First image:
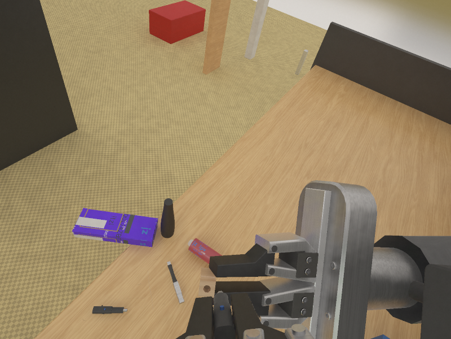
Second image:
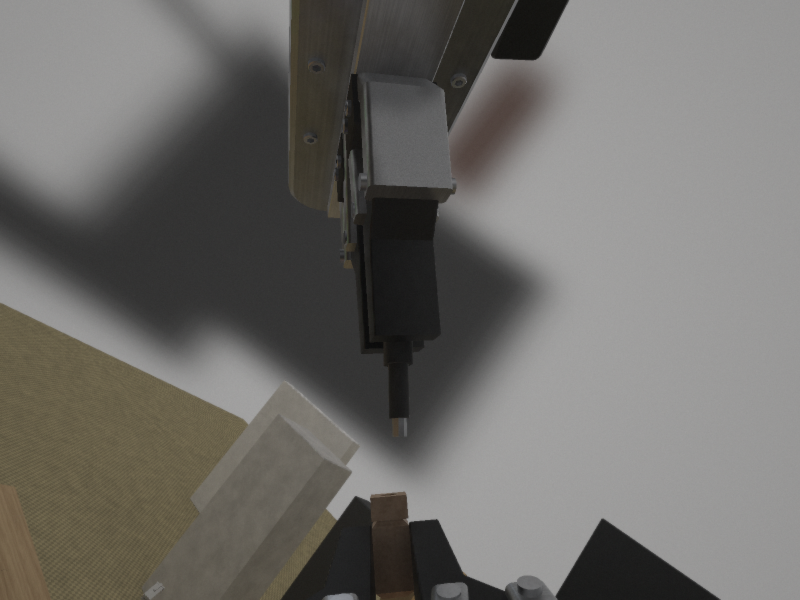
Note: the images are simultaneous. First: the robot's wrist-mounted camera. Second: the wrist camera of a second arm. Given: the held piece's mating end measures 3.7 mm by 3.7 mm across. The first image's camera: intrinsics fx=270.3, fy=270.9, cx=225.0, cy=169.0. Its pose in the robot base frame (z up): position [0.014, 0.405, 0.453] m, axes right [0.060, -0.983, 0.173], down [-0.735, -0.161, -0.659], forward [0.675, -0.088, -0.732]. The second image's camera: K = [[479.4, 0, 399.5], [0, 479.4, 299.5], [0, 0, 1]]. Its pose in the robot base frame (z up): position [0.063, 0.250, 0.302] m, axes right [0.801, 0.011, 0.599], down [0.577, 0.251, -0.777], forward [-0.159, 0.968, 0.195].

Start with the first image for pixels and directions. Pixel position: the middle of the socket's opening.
(207, 289)
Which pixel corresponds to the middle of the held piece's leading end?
(220, 294)
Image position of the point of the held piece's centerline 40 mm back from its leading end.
(224, 332)
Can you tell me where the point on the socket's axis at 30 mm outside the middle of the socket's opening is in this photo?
(205, 314)
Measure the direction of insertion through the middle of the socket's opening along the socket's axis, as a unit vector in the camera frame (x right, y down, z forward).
[-0.05, 0.01, 1.00]
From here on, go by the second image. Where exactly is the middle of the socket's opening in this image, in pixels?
(388, 494)
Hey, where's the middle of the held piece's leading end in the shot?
(399, 436)
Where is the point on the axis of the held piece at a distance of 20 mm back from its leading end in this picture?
(398, 362)
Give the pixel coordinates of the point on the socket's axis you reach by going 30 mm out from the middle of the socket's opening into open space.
(380, 384)
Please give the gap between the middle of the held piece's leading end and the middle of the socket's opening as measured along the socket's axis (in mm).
14.8 mm
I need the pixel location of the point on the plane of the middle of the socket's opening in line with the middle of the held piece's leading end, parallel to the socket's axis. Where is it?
(404, 495)
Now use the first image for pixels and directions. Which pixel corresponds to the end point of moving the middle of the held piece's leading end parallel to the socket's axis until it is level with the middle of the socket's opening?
(219, 283)
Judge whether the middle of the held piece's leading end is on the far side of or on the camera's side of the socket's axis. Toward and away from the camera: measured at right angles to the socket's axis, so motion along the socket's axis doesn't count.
Camera's side
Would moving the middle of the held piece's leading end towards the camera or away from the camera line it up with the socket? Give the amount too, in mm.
Away, 3.2 mm
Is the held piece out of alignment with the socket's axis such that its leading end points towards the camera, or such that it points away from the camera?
Away
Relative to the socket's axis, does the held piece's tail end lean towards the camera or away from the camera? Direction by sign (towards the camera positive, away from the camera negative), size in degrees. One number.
3
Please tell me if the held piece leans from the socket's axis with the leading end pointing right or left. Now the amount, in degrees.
Left, 1°
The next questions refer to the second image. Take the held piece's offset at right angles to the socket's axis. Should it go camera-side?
No.
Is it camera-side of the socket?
Yes.
